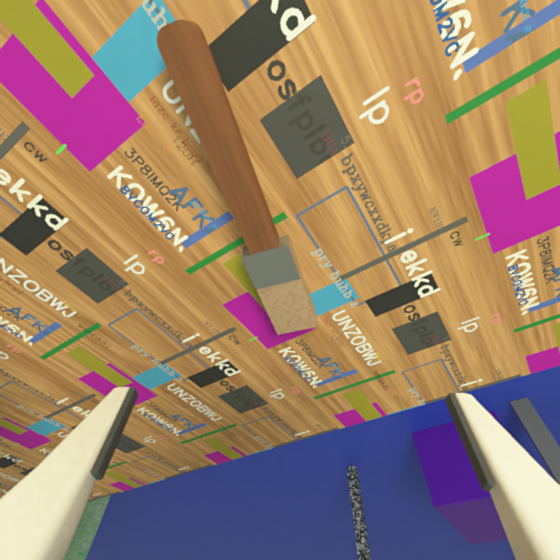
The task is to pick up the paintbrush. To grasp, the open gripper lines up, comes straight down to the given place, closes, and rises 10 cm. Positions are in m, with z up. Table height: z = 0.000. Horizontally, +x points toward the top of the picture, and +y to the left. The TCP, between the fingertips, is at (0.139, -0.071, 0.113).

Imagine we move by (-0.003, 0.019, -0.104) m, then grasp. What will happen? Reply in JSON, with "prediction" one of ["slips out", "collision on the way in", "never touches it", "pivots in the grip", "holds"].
{"prediction": "holds"}

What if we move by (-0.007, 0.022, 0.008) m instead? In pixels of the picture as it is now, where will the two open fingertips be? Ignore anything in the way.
(68, 422) and (378, 429)

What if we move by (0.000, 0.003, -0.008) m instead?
(136, 370) and (427, 375)

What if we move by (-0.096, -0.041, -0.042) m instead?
(270, 424) and (438, 428)

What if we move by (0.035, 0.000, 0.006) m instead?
(92, 329) and (499, 334)
